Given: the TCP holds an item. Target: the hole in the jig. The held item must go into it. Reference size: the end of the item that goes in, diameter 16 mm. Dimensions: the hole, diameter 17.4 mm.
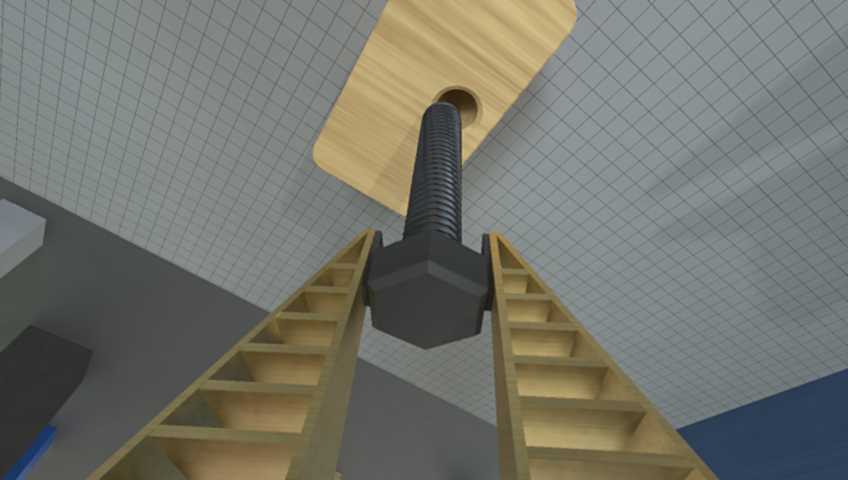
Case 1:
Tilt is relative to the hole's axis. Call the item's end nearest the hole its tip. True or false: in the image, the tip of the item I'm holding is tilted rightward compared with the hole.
False
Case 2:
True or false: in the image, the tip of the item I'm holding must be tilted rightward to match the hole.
True
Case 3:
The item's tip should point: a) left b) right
b
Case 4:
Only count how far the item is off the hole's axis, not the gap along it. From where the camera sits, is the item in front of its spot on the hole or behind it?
behind
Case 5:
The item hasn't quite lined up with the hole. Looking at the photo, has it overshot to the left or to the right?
It has overshot to the left.
